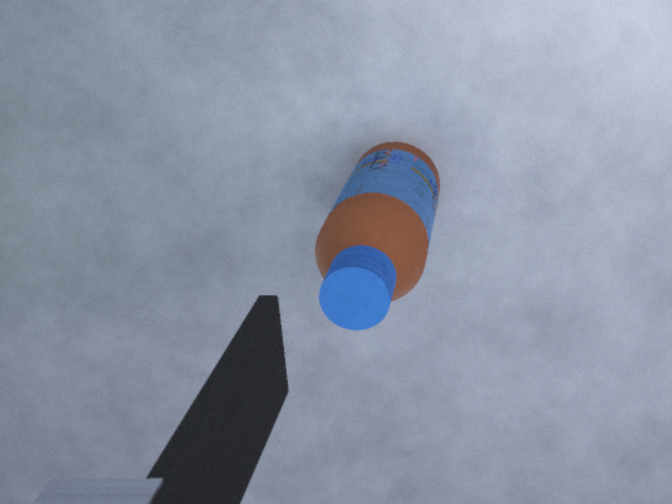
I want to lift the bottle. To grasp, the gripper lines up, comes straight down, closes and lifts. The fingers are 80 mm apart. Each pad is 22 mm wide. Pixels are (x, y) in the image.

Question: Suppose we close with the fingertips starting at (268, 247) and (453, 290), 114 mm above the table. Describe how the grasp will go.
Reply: It's held firmly, and lifts cleanly.
